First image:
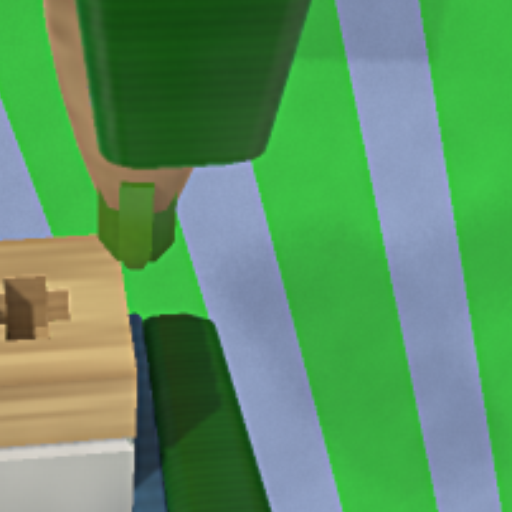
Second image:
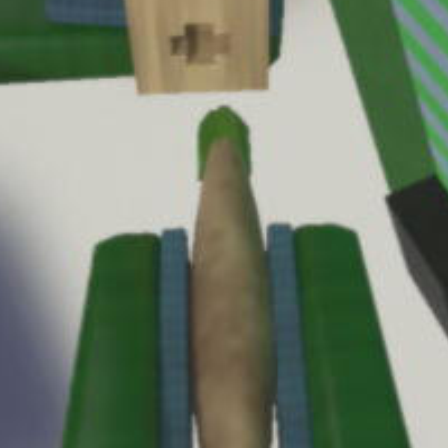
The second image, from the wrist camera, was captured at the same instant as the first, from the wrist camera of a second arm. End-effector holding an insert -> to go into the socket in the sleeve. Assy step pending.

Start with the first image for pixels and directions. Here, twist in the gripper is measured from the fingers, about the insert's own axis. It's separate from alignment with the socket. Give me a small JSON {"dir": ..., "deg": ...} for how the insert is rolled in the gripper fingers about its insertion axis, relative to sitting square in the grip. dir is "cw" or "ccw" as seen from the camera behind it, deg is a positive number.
{"dir": "cw", "deg": 9.7}

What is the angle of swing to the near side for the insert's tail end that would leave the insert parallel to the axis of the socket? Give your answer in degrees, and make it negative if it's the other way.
0.0

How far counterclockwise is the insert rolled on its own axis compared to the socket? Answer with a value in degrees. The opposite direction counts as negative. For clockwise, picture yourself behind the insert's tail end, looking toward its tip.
-9.7

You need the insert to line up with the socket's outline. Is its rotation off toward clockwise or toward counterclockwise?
It's off toward clockwise.

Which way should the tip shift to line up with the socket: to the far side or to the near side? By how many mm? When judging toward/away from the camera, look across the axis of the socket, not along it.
2.4 mm to the near side

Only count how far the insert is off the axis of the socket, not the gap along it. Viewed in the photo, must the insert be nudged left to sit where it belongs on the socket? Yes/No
Yes

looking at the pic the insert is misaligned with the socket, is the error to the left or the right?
to the right
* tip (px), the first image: (136, 256)
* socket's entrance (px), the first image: (26, 306)
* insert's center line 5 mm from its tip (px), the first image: (137, 200)
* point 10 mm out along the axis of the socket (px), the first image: (20, 192)
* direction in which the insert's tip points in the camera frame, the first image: [-0.03, 0.75, 0.66]
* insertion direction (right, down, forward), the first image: [-0.03, 0.75, 0.66]
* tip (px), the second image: (222, 113)
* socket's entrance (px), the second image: (200, 46)
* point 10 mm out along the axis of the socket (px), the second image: (202, 122)
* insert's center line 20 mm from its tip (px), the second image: (228, 279)
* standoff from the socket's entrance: 2.3 mm
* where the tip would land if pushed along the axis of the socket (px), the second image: (221, 97)
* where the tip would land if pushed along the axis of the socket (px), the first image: (135, 280)
